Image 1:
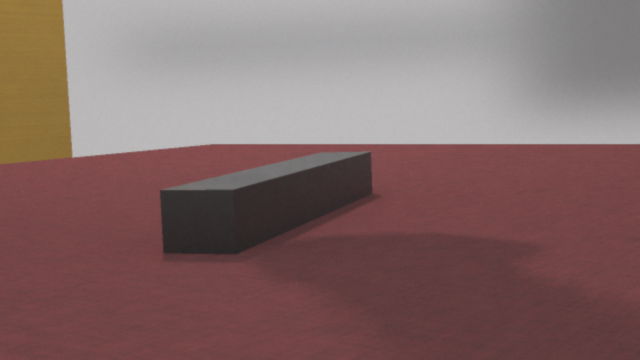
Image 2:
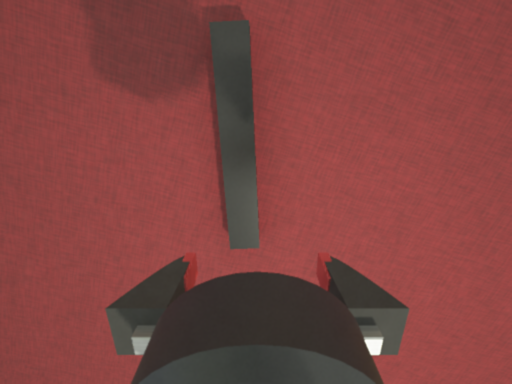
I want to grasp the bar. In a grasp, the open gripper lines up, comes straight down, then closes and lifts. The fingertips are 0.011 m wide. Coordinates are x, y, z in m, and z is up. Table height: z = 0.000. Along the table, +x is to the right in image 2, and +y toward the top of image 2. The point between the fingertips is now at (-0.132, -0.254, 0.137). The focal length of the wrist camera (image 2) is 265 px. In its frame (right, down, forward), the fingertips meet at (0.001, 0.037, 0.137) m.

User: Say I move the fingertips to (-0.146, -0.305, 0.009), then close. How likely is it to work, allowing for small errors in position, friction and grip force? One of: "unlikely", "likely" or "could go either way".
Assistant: likely

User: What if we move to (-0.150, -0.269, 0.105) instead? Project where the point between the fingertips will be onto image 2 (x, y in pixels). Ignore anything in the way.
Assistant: (230, 253)

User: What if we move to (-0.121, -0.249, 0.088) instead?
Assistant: (274, 213)

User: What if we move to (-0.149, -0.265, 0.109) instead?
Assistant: (231, 250)

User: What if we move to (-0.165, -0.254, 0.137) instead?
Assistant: (193, 263)

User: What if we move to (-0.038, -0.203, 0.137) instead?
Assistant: (466, 169)

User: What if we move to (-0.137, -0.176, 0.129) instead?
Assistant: (246, 105)

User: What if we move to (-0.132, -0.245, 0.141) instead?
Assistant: (257, 253)
